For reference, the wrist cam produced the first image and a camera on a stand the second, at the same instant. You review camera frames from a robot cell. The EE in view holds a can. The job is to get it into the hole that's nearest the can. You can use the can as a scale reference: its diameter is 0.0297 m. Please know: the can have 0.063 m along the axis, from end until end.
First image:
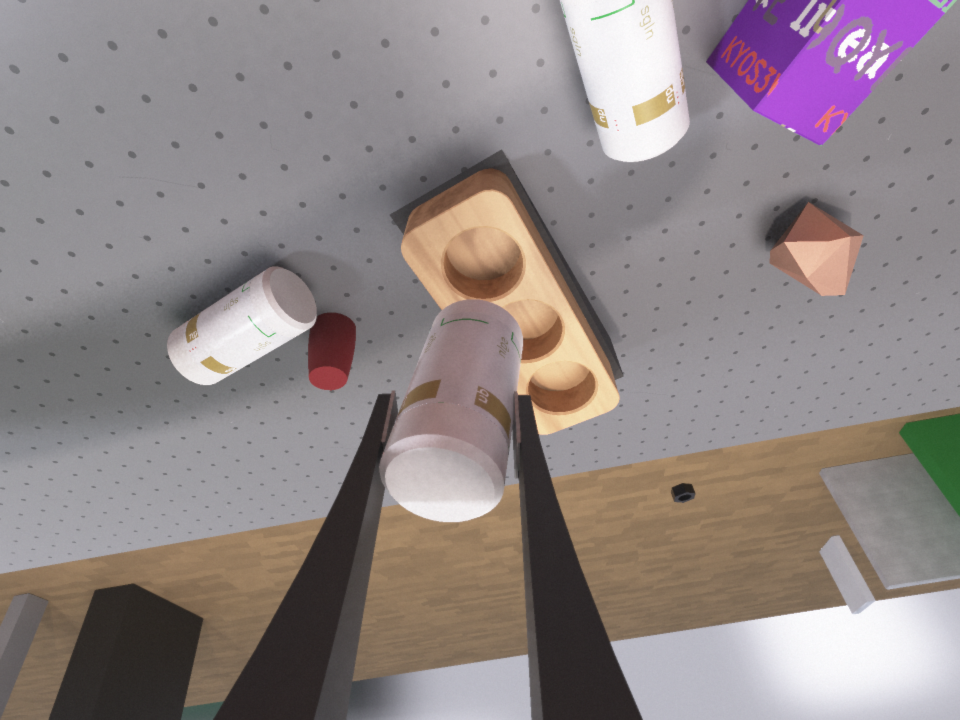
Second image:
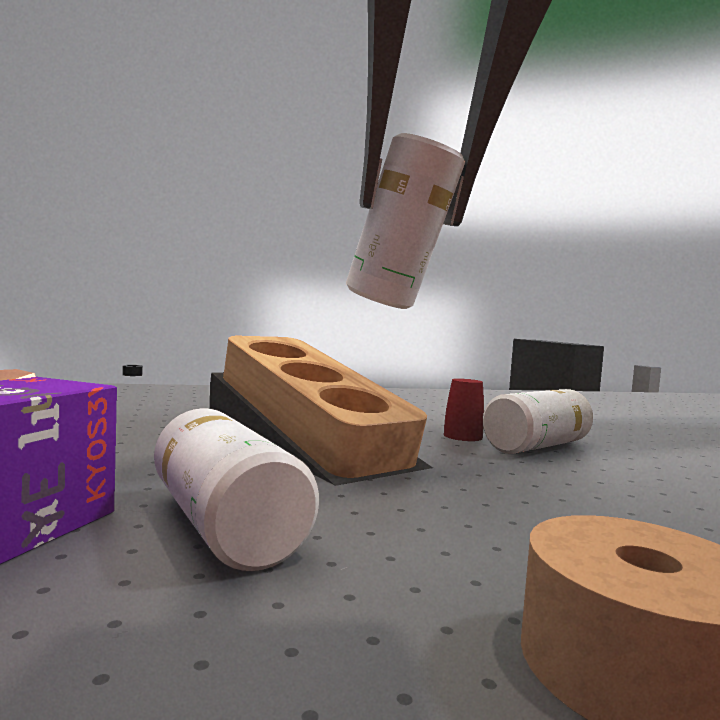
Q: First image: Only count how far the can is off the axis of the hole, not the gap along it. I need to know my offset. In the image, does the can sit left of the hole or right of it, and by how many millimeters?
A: Left of it, 2 mm
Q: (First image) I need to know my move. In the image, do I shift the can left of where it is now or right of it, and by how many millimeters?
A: Right of it, 2 mm
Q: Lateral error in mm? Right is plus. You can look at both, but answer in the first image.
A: -2 mm
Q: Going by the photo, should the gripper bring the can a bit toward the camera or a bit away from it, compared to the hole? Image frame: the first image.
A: A bit toward the camera, 2 mm.
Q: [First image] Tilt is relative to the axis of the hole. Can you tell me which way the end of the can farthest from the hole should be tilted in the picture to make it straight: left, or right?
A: Right
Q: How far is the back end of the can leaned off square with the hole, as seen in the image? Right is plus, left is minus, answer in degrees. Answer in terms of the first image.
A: -7°
